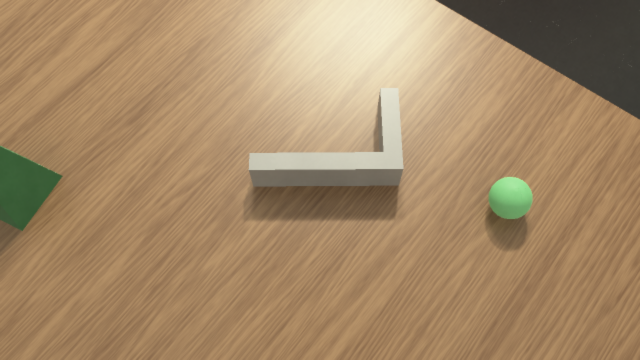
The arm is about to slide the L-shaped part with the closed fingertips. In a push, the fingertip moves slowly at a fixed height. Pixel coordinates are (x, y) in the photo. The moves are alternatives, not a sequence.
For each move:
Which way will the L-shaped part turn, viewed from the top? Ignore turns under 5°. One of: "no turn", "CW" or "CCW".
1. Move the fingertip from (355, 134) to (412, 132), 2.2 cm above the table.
CW
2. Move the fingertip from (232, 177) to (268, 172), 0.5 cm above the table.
no turn
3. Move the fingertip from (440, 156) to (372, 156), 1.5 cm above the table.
no turn
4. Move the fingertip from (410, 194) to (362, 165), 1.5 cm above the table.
CCW
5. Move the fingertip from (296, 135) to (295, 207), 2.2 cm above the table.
CCW
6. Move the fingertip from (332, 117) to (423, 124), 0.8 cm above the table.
CW
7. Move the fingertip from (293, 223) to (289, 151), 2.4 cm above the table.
CW
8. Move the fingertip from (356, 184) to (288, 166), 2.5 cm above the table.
CW
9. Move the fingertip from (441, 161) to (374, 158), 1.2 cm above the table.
no turn
